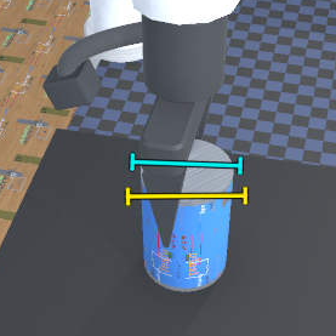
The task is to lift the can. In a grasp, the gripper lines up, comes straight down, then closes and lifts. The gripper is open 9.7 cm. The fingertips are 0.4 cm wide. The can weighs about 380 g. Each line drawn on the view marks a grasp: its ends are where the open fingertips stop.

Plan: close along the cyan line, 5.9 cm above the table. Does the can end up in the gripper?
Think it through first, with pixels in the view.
Open fingertips: (132, 161) and (240, 165)
Way in: clear.
Between the pads: nothing. They close 2.4 cm to the side of it.
Answer: No
